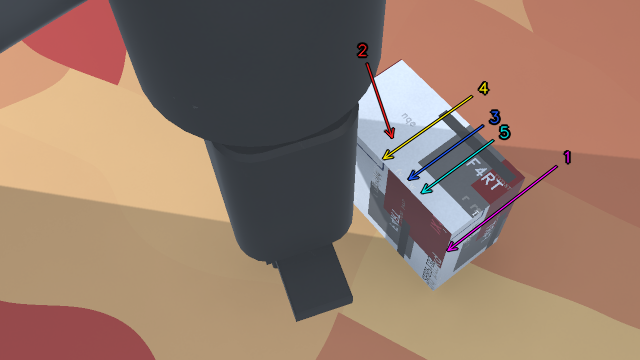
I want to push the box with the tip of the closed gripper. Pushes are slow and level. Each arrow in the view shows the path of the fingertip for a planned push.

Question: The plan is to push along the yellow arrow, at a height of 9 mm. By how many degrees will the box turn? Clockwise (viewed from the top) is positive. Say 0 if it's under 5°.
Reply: -33

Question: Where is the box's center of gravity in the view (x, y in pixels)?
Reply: (417, 177)
